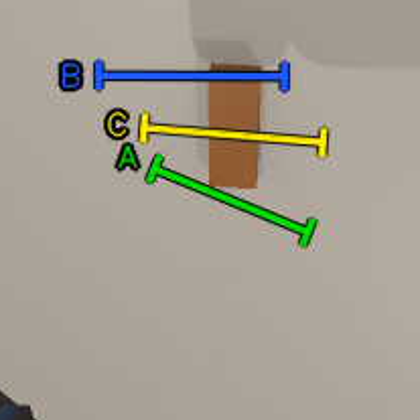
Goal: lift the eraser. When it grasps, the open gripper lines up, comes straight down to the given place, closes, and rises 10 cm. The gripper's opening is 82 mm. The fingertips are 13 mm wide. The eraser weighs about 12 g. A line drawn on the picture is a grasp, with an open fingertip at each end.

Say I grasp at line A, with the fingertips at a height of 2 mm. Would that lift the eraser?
No.
